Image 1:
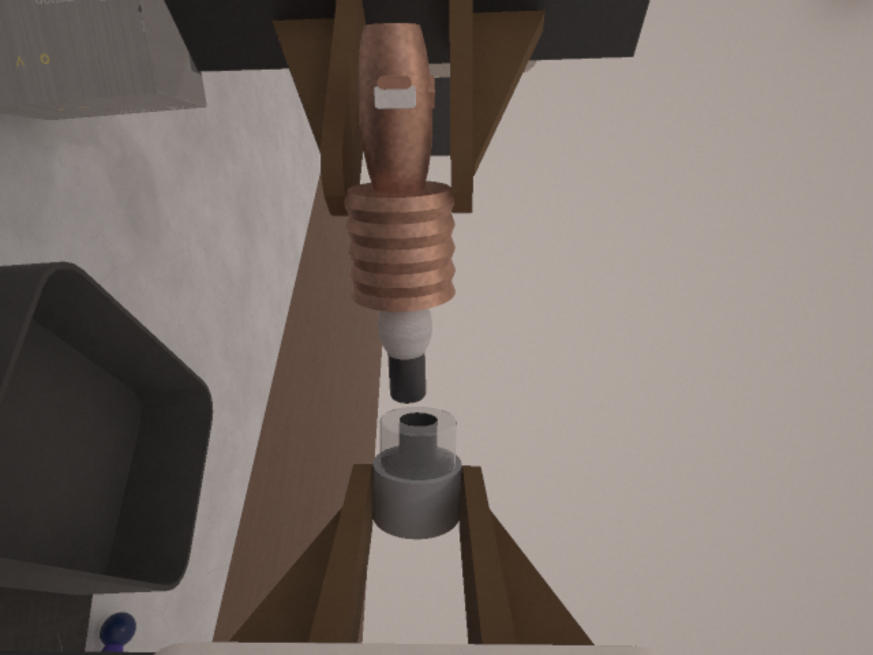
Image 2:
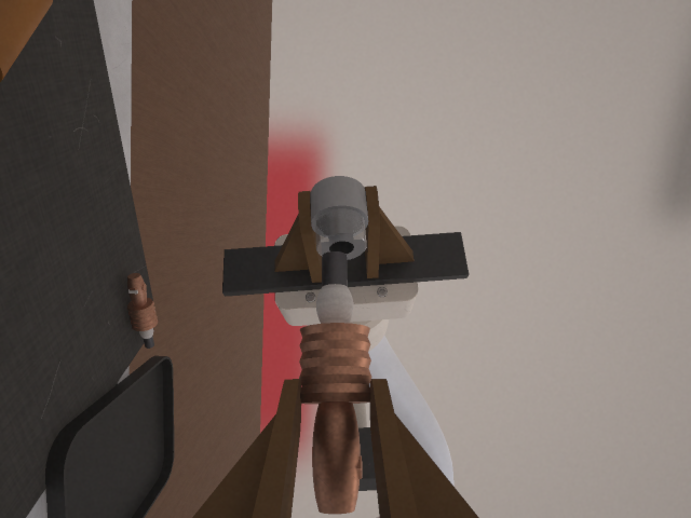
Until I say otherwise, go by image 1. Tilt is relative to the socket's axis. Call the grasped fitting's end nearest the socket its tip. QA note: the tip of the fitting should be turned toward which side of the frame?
Left
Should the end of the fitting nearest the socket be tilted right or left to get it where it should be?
left
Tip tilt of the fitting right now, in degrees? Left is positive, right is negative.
-3.1°
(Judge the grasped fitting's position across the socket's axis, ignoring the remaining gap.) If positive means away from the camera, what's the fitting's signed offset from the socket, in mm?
+3 mm
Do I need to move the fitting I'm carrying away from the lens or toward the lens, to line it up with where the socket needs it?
I need to move it toward the lens.
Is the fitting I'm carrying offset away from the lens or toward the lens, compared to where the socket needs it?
It's offset away from the lens.
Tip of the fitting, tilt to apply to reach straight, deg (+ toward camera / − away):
11.1°
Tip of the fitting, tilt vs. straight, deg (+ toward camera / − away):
-11.1°
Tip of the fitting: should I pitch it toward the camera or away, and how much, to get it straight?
Toward, 11.1°
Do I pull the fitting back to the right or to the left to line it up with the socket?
right
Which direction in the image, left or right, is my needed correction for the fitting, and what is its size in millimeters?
Right, 2 mm
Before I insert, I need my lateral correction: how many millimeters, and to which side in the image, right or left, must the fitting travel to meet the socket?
2 mm, right
